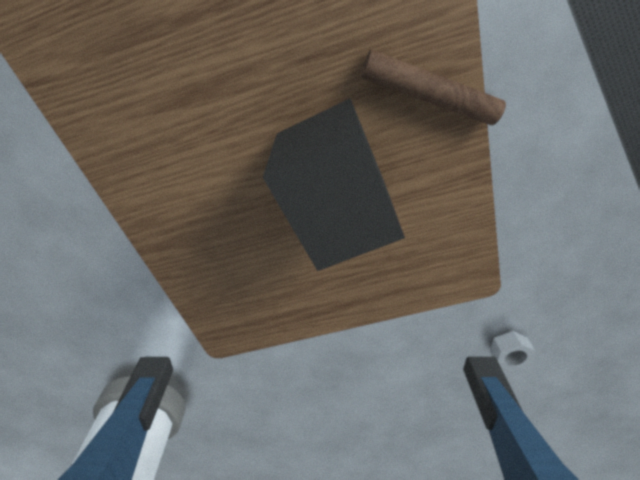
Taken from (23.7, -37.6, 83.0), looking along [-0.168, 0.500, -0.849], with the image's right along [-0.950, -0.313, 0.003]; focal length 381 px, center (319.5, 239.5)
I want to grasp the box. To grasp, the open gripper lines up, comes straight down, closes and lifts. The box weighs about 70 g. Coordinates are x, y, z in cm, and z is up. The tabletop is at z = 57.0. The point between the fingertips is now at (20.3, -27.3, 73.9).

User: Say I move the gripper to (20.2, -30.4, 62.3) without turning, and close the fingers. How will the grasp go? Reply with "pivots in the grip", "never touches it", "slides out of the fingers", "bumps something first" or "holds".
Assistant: holds
